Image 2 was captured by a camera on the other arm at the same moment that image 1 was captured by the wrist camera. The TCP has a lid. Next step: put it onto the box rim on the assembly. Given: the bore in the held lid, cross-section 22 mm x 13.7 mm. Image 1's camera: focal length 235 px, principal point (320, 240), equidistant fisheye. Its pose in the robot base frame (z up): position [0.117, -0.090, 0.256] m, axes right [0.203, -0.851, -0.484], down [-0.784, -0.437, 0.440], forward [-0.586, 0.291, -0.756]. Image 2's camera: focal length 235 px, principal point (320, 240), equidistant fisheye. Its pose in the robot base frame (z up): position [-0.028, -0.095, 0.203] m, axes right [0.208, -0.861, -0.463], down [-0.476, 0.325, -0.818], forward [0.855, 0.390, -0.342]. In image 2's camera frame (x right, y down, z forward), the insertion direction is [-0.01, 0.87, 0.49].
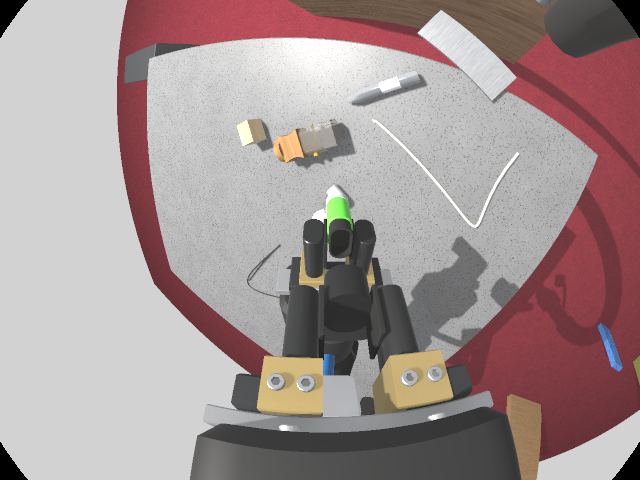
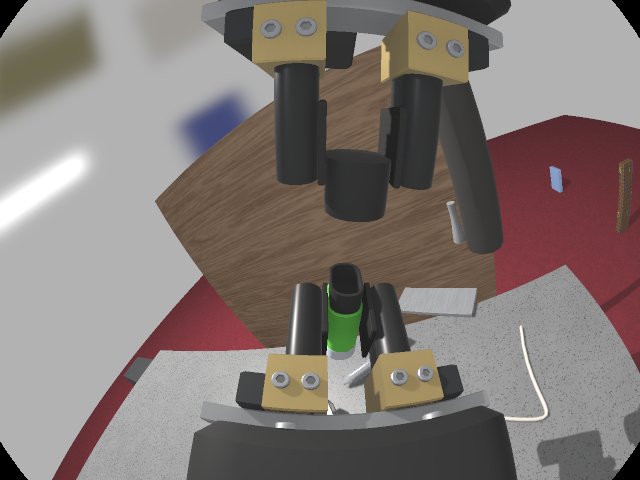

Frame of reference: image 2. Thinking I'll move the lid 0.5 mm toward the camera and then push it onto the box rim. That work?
No. That move goes the wrong way. Shift the lid 0.5 mm away from the camera. Then guide it straight on.
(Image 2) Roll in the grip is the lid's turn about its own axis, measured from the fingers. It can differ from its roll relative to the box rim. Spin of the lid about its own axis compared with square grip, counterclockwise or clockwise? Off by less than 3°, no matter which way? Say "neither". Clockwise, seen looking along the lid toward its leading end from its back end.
neither
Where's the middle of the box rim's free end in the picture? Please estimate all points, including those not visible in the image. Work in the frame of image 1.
(340, 243)
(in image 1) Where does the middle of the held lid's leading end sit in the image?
(344, 285)
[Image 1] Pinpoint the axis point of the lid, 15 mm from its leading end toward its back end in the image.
(346, 313)
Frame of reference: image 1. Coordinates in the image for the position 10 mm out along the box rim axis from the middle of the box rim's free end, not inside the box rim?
(341, 255)
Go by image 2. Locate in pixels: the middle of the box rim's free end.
(346, 278)
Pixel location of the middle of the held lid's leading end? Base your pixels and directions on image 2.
(352, 204)
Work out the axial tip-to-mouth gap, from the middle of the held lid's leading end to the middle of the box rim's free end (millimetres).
29.8 mm
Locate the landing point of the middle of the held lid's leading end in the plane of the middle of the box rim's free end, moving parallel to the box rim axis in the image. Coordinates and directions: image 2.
(346, 278)
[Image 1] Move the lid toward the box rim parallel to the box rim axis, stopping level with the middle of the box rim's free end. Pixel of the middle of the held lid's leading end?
(340, 244)
